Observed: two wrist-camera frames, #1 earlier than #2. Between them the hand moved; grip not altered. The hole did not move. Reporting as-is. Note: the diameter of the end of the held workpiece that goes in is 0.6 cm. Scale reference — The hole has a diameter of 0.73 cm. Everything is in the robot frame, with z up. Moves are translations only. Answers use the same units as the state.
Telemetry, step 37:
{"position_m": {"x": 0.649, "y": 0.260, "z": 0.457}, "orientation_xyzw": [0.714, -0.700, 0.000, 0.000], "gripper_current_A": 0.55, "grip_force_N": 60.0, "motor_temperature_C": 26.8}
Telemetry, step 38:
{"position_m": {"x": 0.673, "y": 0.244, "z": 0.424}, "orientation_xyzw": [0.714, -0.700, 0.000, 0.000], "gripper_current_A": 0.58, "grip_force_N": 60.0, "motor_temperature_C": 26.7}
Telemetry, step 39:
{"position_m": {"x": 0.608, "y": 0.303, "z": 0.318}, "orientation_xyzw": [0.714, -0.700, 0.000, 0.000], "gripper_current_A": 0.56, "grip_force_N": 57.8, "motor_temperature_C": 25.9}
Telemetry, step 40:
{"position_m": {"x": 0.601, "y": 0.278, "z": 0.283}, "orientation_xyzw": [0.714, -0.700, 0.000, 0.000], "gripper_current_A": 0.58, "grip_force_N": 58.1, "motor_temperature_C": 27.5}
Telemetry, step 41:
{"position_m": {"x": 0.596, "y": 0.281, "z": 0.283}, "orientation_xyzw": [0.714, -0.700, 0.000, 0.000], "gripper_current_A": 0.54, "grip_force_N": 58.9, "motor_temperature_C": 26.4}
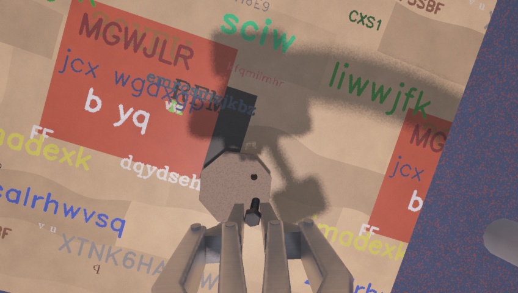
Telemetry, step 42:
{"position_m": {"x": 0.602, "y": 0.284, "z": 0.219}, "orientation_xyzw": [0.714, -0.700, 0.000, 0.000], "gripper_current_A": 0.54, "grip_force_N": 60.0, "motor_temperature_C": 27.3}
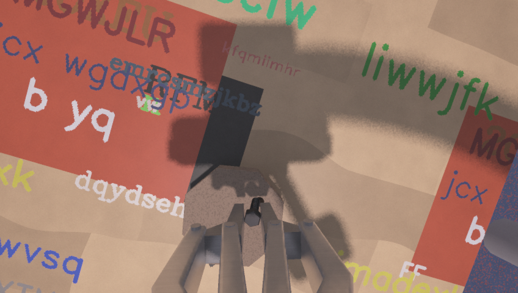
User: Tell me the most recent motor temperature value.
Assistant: 27.3 C

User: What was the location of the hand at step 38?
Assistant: {"x": 0.673, "y": 0.244, "z": 0.424}
